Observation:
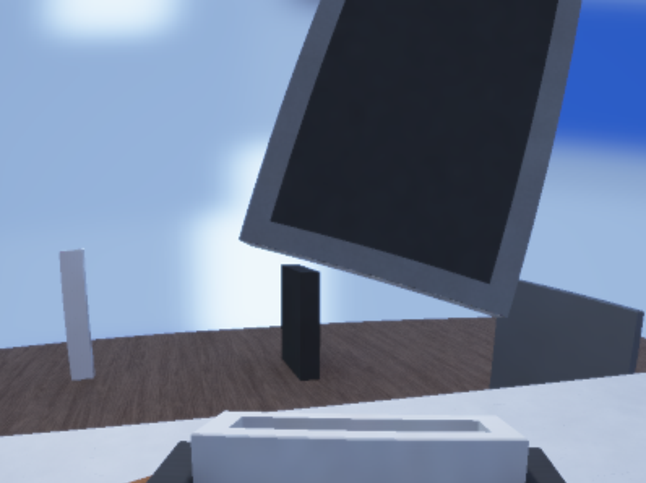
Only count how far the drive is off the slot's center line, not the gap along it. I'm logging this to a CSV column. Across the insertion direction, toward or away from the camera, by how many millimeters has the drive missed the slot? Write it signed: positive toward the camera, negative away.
11.8
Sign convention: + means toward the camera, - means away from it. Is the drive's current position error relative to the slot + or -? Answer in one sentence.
The error is +.
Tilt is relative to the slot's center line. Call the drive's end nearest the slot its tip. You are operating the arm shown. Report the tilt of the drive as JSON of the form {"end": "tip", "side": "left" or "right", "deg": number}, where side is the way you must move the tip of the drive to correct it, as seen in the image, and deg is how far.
{"end": "tip", "side": "right", "deg": 15.6}
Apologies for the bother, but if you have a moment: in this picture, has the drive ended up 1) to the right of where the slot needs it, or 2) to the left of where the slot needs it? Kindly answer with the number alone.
1
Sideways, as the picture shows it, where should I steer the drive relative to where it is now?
Further left
